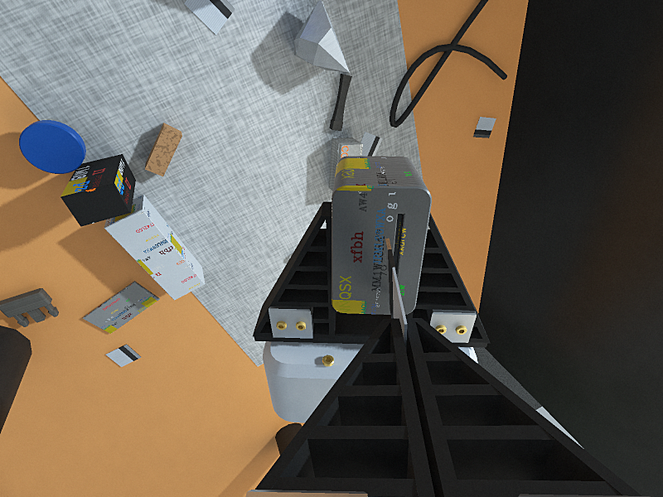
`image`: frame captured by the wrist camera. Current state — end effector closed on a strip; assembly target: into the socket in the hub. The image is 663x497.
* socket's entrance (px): (396, 258)
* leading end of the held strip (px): (388, 272)
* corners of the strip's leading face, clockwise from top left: (385, 239), (389, 238), (391, 298), (387, 299)
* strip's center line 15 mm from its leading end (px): (397, 315)
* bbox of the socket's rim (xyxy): [389, 214, 404, 297]
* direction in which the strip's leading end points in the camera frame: [-0.04, -0.73, 0.68]
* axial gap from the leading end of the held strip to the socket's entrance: 5.9 mm
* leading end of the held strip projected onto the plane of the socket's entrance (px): (386, 261)
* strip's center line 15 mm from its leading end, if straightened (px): (393, 304)
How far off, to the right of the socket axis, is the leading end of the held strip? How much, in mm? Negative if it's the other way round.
-3.0
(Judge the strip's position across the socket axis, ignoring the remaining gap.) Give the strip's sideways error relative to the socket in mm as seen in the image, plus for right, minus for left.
-3.0 mm
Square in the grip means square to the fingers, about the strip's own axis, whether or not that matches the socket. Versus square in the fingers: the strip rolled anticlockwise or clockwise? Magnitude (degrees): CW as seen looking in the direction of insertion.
anticlockwise, 3 deg
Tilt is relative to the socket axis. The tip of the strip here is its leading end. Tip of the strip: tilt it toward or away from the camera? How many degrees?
Away, 19°
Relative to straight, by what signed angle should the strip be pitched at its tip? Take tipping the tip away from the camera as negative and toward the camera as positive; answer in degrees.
-19°
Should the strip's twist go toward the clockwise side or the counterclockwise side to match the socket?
clockwise
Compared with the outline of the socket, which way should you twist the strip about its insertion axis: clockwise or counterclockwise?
Twist it clockwise.
